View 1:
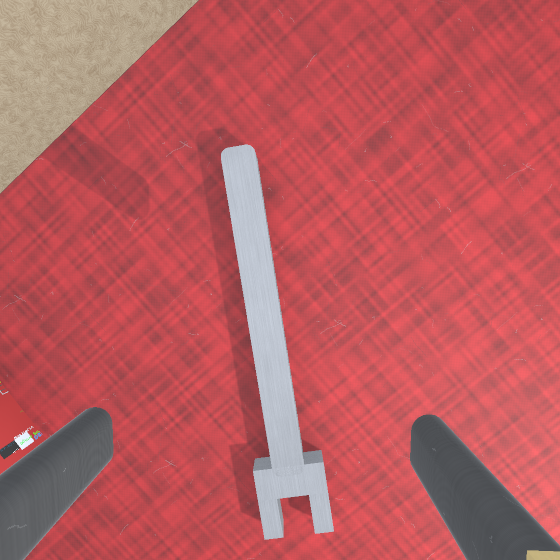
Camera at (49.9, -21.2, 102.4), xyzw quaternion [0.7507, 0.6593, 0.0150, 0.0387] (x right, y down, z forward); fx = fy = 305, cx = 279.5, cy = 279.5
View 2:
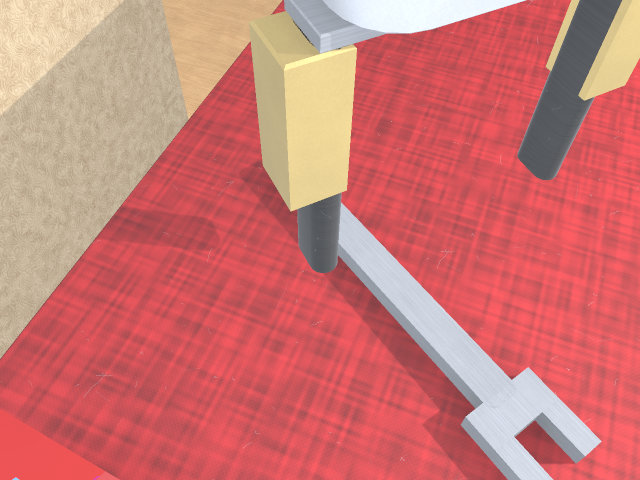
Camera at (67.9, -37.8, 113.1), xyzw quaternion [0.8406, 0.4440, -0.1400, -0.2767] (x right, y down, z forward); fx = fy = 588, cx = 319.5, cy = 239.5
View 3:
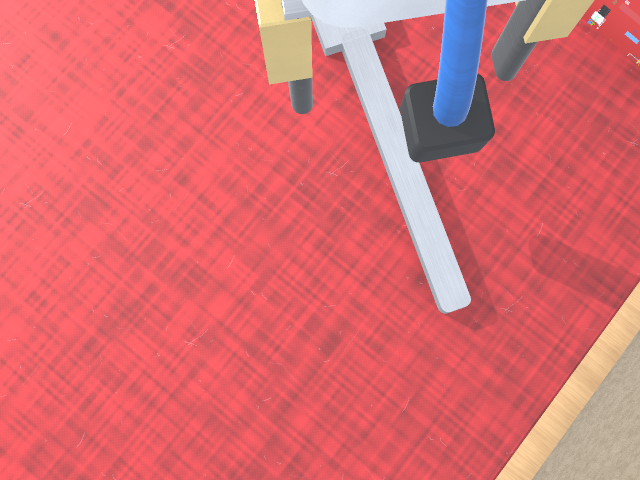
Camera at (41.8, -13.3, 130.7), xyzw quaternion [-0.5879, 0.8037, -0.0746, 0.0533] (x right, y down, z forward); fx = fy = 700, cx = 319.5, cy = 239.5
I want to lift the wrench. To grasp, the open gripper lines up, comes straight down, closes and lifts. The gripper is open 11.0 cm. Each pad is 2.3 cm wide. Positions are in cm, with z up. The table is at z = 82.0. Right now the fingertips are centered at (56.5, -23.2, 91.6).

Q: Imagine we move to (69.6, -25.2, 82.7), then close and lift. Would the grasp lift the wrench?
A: No

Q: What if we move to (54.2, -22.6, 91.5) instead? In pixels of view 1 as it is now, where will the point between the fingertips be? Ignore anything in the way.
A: (267, 378)

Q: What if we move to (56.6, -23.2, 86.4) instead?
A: (268, 384)
